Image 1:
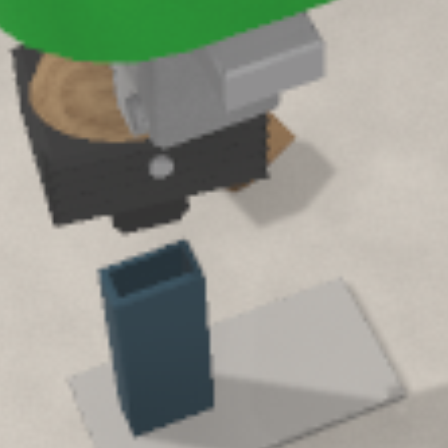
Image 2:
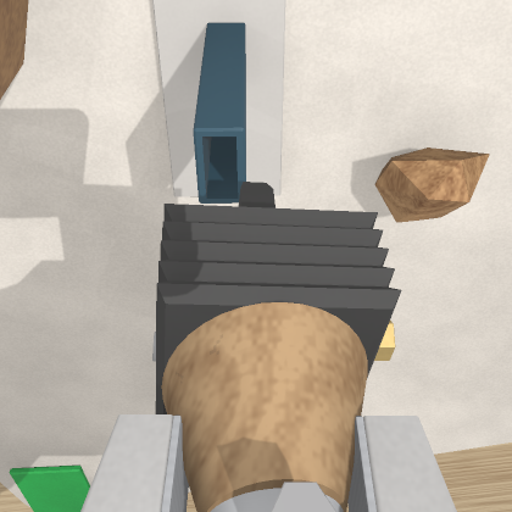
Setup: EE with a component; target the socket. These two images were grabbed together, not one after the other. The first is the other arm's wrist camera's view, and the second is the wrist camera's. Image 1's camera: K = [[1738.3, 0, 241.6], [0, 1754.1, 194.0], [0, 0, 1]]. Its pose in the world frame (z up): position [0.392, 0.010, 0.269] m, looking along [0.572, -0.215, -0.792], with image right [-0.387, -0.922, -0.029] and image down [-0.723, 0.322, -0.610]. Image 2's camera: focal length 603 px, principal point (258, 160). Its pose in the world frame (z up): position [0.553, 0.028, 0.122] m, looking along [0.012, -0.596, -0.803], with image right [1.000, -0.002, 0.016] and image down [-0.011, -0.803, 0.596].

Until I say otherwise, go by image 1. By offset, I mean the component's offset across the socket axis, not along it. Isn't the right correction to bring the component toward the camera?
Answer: Yes

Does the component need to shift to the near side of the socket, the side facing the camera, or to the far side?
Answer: near

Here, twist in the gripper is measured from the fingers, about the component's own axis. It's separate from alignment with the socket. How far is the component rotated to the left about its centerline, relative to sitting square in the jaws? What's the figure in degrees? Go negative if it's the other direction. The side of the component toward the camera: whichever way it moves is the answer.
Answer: 6.3

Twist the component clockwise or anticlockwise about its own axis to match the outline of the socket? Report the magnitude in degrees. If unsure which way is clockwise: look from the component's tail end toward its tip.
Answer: anticlockwise, 6.2°

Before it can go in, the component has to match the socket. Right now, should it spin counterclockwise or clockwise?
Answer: counterclockwise

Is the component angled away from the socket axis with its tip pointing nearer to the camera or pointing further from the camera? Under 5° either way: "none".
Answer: none

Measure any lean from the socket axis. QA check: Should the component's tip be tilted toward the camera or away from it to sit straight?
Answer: The tip should be tilted 2.7° away from the camera.
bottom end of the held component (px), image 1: (148, 219)
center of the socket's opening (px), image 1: (150, 271)
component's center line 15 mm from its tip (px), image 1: (143, 155)
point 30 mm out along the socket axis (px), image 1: (136, 152)
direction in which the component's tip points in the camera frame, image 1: [0.01, 0.65, 0.76]
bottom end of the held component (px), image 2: (251, 203)
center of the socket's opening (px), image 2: (220, 168)
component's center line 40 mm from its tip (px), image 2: (269, 461)
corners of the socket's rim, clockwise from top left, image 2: (202, 136), (236, 136), (238, 198), (206, 198)
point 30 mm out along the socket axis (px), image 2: (212, 315)
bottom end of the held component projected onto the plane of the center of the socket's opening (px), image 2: (251, 178)
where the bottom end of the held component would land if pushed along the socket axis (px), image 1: (151, 243)

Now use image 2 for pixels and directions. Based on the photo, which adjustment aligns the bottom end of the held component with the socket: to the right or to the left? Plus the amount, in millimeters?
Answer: left, 5 mm

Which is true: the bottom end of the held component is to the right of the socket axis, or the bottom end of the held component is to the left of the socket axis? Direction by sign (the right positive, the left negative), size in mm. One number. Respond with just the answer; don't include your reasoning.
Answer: 5
